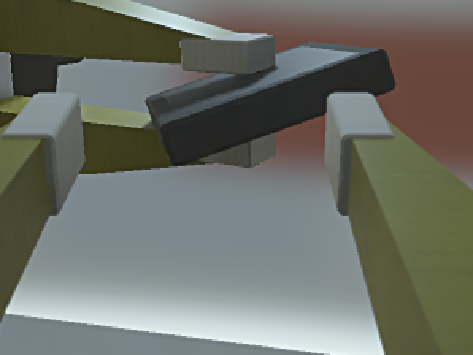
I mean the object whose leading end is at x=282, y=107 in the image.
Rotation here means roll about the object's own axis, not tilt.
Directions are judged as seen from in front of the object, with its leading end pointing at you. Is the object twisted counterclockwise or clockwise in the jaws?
counterclockwise
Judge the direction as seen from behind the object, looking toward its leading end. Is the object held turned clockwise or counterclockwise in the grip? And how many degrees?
clockwise, 15°
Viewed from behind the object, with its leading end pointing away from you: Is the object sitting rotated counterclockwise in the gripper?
no
